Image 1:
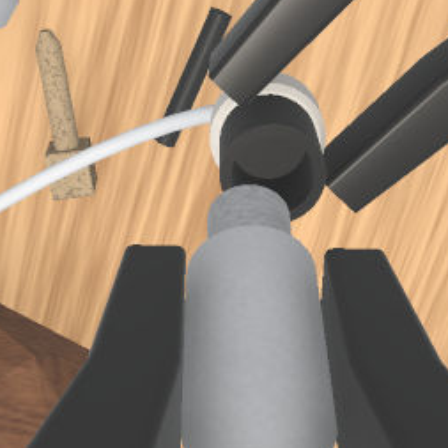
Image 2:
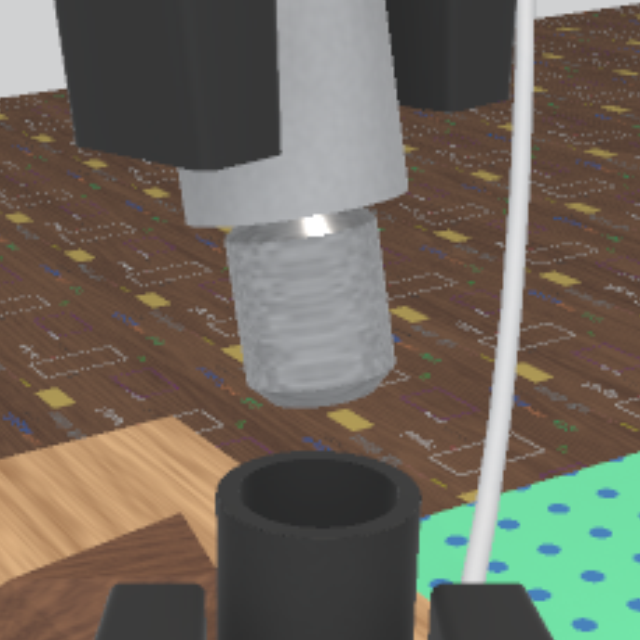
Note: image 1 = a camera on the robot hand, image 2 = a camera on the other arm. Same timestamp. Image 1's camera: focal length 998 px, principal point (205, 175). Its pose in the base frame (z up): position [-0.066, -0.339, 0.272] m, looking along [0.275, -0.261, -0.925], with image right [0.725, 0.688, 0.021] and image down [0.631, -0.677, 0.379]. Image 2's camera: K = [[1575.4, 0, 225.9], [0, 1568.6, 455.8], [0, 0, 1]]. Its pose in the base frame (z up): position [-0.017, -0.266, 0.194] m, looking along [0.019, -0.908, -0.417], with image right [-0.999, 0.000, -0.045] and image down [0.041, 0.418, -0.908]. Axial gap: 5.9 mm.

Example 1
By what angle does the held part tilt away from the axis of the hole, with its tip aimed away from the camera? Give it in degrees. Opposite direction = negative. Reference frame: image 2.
-8

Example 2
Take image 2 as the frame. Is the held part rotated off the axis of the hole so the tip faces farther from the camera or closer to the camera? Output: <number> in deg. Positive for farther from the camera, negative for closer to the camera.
-8

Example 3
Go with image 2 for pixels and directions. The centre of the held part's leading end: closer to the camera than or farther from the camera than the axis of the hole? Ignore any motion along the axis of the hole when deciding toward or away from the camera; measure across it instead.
farther

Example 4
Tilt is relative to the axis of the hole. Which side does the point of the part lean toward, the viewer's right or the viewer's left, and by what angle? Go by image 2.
The viewer's right, 9°

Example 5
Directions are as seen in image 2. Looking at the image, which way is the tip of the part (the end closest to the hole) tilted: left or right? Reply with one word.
right
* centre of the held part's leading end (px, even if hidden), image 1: (248, 211)
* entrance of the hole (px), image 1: (272, 175)
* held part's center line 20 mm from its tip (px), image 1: (252, 310)
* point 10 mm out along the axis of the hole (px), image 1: (276, 202)
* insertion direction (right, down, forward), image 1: [0.01, -0.35, 0.94]
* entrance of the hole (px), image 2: (318, 492)
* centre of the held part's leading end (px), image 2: (324, 393)
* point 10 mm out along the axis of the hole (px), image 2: (321, 363)
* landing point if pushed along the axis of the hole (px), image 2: (322, 465)
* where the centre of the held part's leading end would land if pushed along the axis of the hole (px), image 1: (247, 195)
